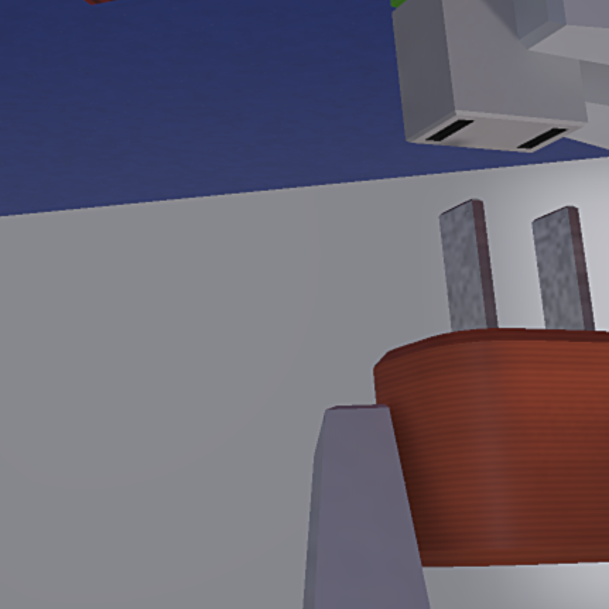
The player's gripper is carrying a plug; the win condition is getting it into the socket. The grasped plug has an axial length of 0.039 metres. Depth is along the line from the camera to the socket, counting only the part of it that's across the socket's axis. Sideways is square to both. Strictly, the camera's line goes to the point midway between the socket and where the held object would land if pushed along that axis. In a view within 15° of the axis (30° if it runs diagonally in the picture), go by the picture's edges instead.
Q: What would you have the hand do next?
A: It's lined up and straight, so slide it straight in.
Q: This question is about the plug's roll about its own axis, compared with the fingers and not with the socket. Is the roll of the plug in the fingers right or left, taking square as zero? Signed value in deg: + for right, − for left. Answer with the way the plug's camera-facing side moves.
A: 20
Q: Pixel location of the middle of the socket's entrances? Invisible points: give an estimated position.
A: (496, 134)
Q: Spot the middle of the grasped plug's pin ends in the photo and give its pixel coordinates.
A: (507, 209)
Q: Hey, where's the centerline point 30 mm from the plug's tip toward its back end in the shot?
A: (541, 474)
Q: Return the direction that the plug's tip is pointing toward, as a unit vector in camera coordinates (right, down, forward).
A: [-0.03, -0.97, 0.25]
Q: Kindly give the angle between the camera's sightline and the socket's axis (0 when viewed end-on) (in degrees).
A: 72 degrees
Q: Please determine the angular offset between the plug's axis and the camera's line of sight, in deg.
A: 75 degrees
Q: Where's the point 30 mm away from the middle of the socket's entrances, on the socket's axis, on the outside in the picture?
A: (529, 390)
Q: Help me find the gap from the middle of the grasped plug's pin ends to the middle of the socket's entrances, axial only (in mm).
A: 9.2 mm
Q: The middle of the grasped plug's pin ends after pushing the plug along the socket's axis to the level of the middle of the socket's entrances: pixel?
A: (498, 133)
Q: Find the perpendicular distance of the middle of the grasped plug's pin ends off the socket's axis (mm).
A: 0.3 mm
